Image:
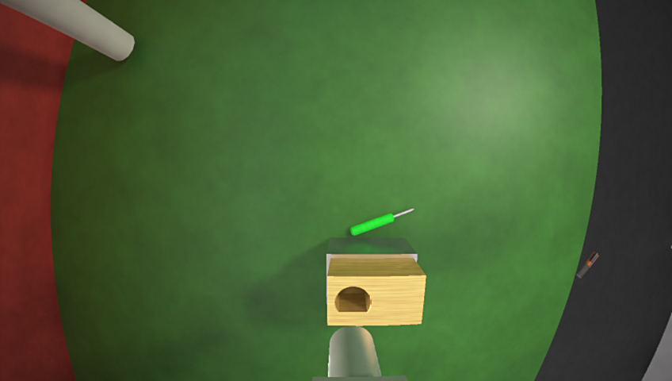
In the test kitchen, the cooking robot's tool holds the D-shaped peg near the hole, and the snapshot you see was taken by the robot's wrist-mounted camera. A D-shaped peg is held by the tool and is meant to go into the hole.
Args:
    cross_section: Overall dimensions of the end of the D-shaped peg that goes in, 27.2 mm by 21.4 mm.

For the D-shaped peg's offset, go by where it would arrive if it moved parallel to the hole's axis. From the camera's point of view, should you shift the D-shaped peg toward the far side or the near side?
The near side

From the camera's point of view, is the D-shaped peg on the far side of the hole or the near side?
The far side

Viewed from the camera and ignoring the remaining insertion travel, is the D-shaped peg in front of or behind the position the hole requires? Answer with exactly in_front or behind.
behind

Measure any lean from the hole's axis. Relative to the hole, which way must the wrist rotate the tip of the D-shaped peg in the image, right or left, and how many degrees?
Right, 2 degrees

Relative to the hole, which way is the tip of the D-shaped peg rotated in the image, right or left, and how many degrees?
Left, 2 degrees

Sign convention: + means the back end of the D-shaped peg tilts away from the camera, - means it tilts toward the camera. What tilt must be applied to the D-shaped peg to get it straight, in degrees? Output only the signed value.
+5

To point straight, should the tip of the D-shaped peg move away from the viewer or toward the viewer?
toward

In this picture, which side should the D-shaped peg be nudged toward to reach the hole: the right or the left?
It should be nudged toward the right.

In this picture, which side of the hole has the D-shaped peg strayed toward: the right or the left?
It has strayed toward the left.
